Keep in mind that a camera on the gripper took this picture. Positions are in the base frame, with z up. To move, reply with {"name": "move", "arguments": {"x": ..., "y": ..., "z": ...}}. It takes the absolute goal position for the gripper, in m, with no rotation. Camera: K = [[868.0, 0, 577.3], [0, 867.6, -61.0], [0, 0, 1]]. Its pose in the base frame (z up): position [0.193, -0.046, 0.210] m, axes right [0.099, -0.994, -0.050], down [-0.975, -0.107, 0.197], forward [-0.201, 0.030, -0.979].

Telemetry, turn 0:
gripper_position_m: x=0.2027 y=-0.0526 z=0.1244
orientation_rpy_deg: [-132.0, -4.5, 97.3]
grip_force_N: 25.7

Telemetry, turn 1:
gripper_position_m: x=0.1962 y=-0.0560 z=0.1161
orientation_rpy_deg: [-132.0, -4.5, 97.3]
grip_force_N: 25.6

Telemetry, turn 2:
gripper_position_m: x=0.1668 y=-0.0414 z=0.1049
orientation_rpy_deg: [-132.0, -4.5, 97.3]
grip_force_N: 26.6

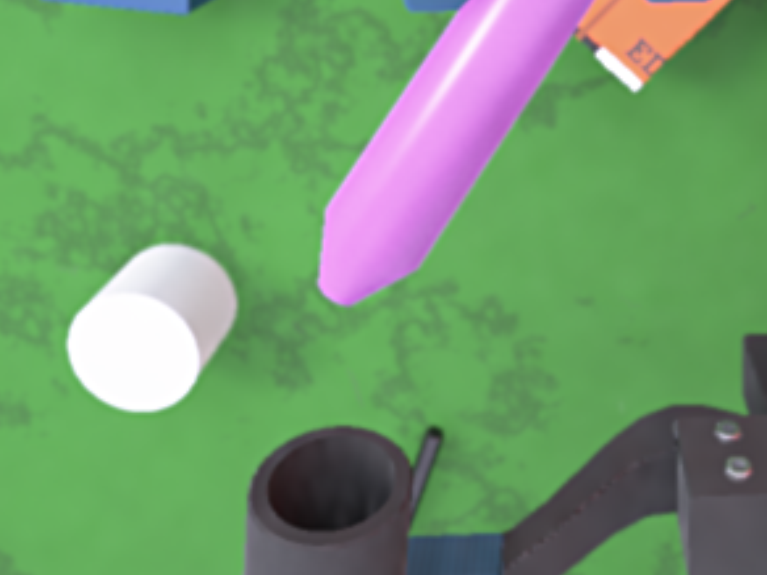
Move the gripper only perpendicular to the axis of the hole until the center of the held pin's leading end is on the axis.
{"name": "move", "arguments": {"x": 0.1668, "y": -0.0426, "z": 0.1059}}
